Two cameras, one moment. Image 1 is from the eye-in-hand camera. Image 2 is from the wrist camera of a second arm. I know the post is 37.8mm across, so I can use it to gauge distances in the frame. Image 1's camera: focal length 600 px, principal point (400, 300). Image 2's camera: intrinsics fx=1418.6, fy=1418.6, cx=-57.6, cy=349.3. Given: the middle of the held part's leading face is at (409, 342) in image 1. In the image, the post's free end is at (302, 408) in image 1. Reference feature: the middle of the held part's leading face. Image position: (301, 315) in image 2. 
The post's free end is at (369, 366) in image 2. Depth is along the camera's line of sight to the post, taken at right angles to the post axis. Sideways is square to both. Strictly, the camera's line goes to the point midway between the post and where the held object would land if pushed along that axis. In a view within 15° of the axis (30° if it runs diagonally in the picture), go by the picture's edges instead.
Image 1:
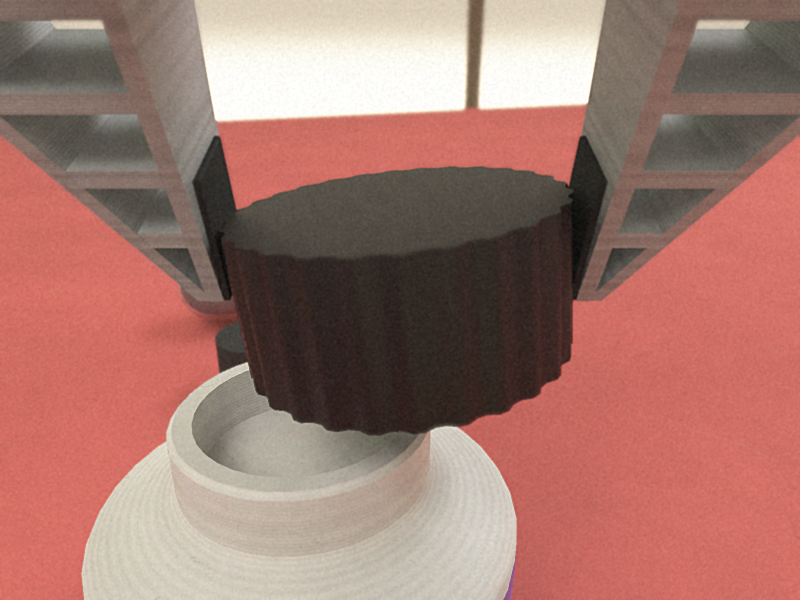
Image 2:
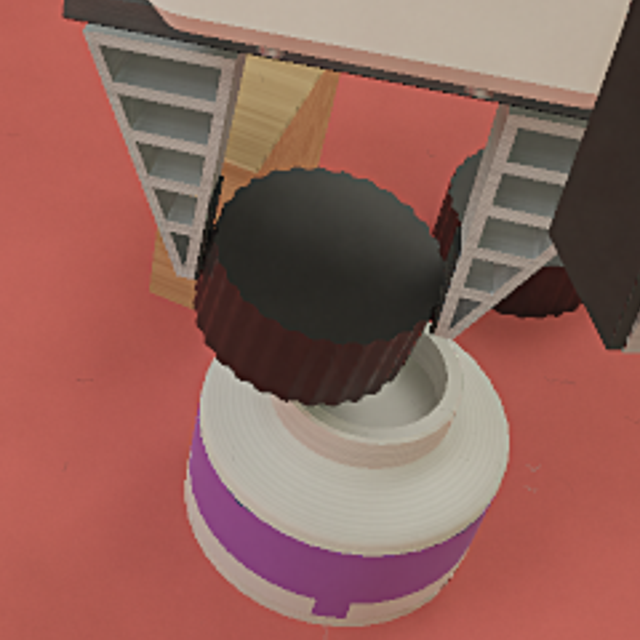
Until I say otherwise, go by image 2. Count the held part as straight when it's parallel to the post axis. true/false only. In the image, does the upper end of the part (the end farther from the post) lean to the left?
false

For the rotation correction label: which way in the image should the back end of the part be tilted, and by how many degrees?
Left, 6°
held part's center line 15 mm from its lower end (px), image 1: (398, 239)
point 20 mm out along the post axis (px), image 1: (292, 280)
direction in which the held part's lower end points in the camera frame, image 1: [0.10, 0.92, 0.38]
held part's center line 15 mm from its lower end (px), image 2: (322, 268)
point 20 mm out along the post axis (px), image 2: (390, 303)
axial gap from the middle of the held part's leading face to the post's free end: 10.7 mm
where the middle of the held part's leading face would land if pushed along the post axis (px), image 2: (292, 348)
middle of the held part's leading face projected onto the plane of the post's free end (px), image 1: (409, 407)

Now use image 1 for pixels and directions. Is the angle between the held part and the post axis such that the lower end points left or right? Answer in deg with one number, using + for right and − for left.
6
